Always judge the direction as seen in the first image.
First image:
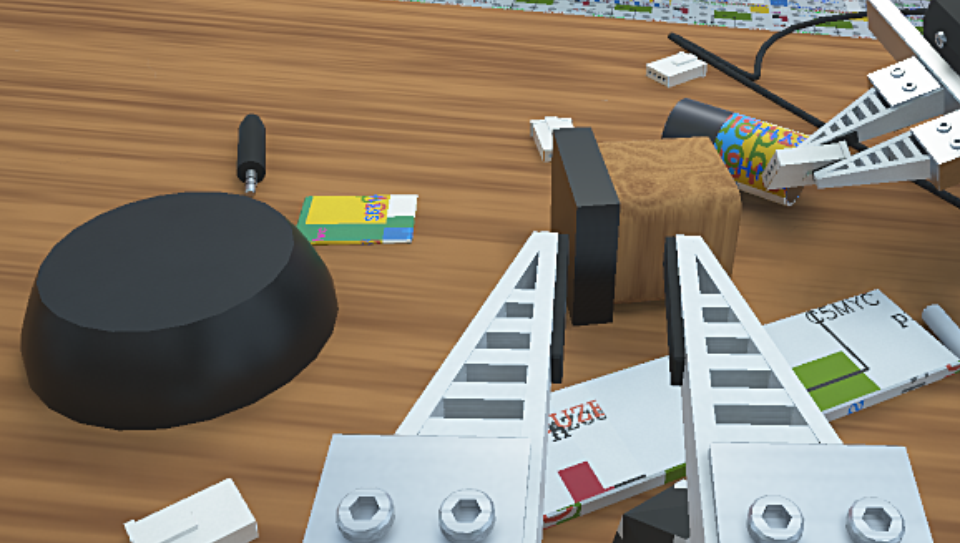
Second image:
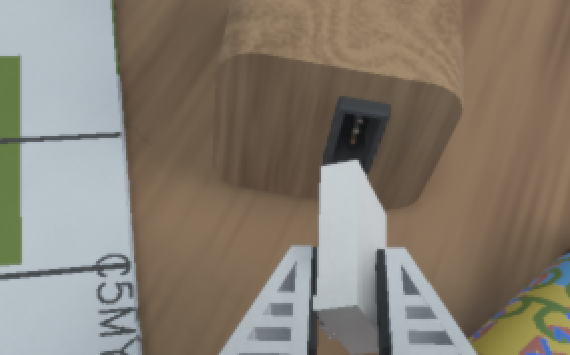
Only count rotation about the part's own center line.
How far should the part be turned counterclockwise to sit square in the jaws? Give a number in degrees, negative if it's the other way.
+19.9
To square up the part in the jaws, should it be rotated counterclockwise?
yes
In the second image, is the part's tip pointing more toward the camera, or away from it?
away
